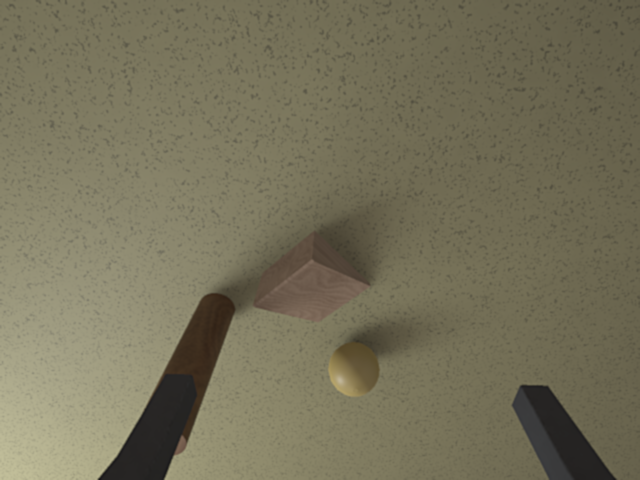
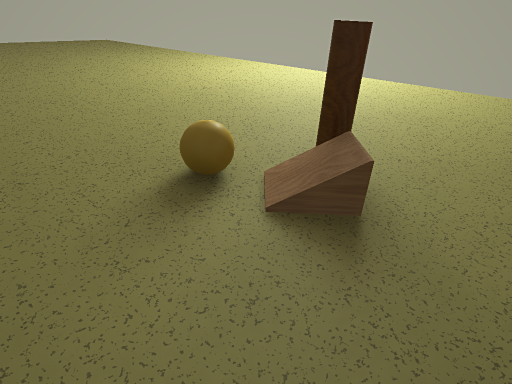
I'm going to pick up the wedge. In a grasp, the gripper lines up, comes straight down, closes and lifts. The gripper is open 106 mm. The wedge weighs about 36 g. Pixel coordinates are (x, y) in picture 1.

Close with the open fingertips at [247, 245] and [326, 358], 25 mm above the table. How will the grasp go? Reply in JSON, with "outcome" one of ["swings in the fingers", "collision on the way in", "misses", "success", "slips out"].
{"outcome": "collision on the way in"}
